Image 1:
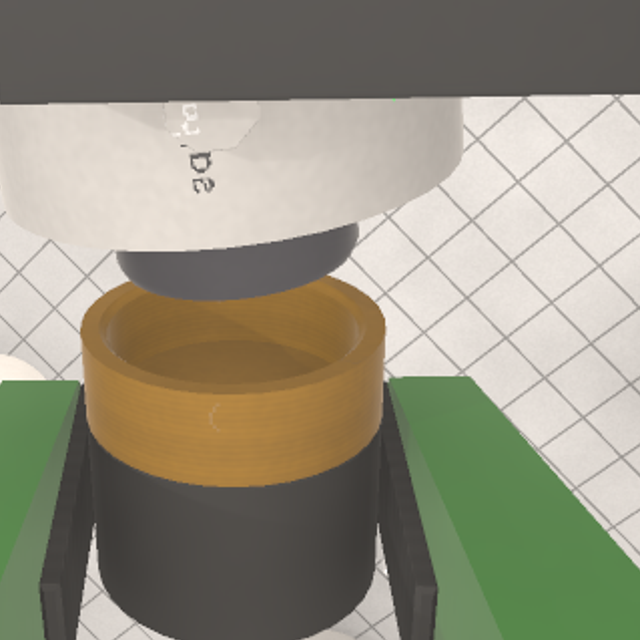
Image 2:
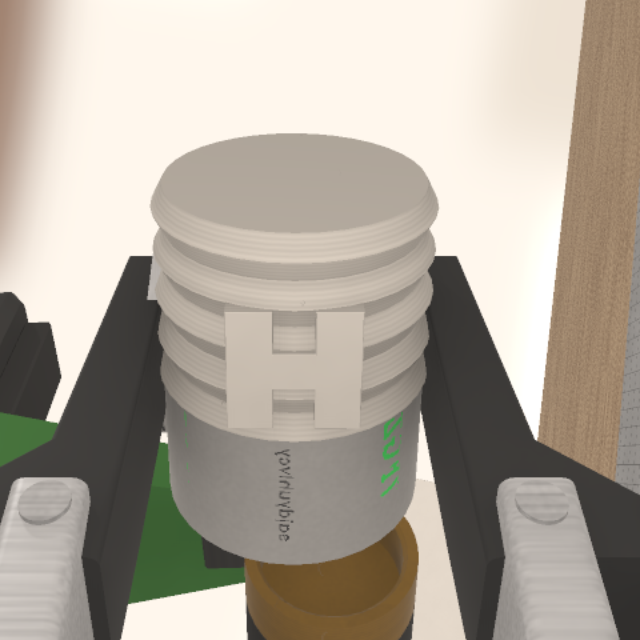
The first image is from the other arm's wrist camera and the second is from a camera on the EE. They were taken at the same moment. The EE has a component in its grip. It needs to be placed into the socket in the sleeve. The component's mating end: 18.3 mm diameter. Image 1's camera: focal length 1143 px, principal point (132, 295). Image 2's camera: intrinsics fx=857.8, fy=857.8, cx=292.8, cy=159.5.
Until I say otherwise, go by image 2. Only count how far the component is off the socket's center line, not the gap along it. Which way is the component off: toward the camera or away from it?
Toward the camera, 0.7 mm.
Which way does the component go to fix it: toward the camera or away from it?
Away from the camera, 0.7 mm.
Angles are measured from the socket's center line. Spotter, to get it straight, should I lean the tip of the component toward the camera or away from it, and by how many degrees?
Away from the camera, 5°
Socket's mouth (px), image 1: (231, 320)
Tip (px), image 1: (237, 252)
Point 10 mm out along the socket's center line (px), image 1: (229, 206)
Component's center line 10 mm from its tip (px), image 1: (223, 124)
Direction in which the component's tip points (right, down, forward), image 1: [0.14, 0.91, 0.39]
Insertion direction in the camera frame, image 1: [0.05, 0.91, 0.41]
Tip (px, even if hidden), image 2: (292, 509)
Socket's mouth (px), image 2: (331, 547)
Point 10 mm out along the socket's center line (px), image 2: (332, 497)
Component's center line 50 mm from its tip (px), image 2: (294, 176)
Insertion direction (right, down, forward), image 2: [0.00, 0.90, 0.44]
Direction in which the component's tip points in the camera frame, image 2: [-0.01, 0.94, 0.35]
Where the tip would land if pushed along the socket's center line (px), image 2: (292, 550)
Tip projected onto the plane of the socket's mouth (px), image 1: (238, 350)
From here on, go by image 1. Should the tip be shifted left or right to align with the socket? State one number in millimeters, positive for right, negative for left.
-0.6
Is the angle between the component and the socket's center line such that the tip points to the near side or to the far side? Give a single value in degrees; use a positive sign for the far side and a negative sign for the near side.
0
